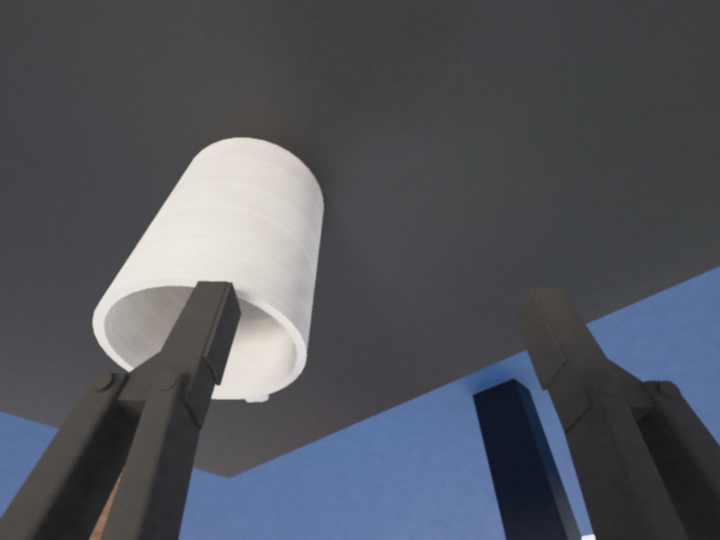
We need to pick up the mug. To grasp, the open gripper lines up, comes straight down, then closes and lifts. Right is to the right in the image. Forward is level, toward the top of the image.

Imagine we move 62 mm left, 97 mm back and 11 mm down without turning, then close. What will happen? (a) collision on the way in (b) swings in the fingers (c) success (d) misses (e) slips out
d

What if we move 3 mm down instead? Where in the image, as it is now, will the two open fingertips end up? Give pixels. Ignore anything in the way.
[239, 291] and [519, 297]

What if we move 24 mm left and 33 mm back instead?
[194, 355] and [436, 359]

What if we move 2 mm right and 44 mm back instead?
[266, 371] and [495, 374]
